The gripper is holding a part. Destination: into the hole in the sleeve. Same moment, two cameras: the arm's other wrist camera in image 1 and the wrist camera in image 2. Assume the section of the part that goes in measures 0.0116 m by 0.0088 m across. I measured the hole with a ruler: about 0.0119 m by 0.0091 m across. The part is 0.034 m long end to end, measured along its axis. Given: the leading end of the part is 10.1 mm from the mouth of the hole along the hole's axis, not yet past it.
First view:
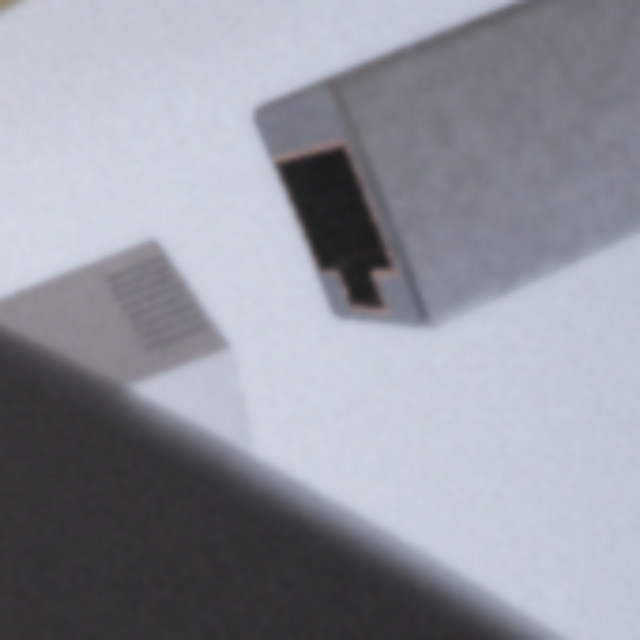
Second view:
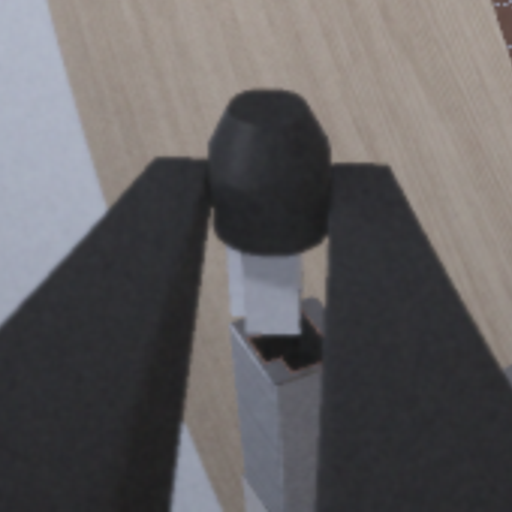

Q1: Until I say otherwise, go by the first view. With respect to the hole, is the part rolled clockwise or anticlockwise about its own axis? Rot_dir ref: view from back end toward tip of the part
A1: clockwise
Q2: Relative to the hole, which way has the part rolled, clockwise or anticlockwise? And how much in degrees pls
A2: clockwise, 30 degrees
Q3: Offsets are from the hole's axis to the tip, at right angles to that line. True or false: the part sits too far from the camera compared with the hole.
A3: False
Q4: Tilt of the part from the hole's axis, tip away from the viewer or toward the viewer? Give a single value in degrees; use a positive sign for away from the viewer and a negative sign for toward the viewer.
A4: -3
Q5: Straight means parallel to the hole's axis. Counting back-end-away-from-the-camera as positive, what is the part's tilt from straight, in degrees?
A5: 3 degrees
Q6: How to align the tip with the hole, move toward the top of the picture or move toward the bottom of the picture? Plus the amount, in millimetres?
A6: up, 3.4 mm
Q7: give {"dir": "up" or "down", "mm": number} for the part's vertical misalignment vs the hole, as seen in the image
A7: {"dir": "down", "mm": 3.4}
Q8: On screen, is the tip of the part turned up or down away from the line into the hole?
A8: down
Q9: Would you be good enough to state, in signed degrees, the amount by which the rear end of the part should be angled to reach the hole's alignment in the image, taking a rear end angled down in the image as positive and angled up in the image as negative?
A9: +2°
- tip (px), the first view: (206, 337)
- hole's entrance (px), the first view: (331, 212)
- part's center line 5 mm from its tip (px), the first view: (122, 369)
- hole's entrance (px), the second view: (294, 338)
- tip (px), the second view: (275, 307)
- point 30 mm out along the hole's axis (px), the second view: (288, 191)
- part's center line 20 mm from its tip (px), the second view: (270, 198)
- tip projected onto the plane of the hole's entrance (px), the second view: (278, 352)
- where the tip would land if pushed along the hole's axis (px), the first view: (364, 267)
